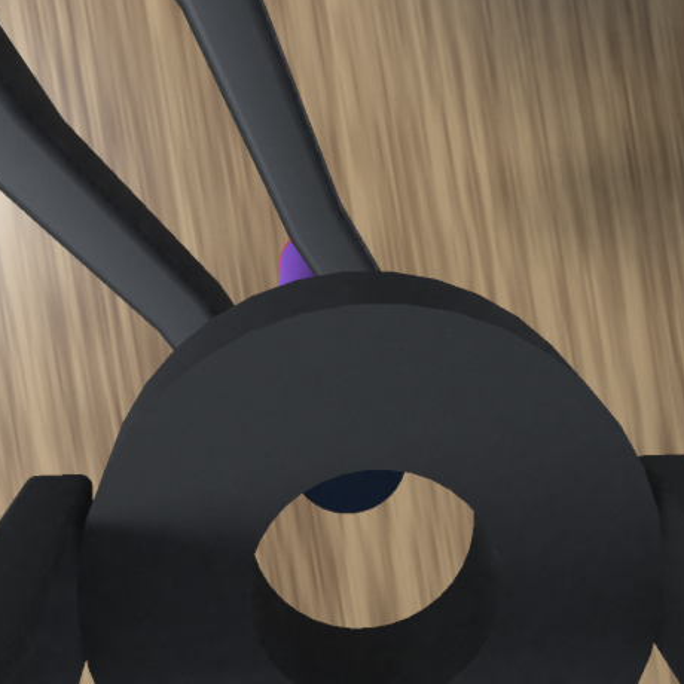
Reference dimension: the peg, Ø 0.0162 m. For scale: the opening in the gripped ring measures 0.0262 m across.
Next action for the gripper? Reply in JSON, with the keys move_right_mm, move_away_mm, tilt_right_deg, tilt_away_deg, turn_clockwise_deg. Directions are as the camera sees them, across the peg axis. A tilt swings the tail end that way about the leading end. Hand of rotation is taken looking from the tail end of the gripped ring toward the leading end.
{"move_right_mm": -0.4, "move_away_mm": 0.3, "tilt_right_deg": -1, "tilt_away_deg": -1, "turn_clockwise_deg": 0}
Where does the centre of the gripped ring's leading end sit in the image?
[362, 523]
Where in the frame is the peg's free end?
[348, 457]
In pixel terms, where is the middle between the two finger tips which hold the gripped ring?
[365, 542]
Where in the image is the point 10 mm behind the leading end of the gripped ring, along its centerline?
[371, 572]
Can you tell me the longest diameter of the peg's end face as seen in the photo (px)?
118 px
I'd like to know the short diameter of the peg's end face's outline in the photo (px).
112 px
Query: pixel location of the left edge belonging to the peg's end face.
[290, 467]
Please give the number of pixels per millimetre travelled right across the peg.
7.3
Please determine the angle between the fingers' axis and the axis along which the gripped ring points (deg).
0 deg
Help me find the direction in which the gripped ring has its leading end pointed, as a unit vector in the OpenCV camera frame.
[-0.05, -0.12, 0.99]
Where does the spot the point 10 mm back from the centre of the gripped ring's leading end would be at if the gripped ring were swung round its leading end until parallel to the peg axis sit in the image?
[370, 570]
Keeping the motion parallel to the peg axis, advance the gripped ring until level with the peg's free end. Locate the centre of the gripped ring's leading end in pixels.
[351, 454]
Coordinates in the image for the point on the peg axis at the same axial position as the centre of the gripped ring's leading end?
[359, 527]
